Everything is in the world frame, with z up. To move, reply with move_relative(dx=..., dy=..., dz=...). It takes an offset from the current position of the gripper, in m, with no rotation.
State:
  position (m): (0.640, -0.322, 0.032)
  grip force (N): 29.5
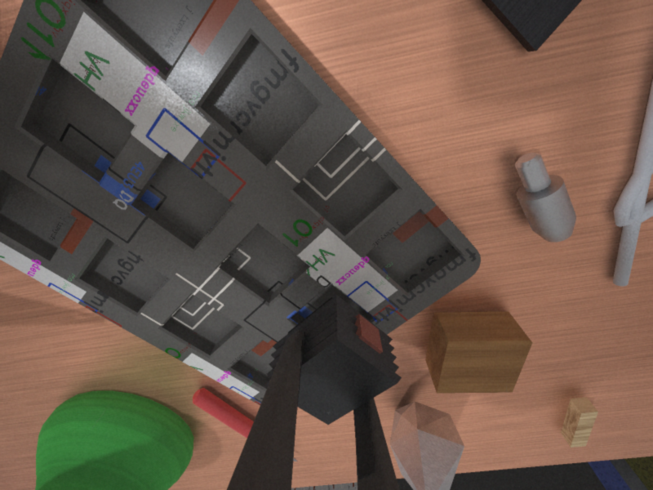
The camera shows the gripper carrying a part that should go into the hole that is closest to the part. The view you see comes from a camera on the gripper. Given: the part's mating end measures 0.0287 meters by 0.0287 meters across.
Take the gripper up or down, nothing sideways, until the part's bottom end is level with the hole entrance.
move_relative(dx=0.000, dy=0.000, dz=-0.007)
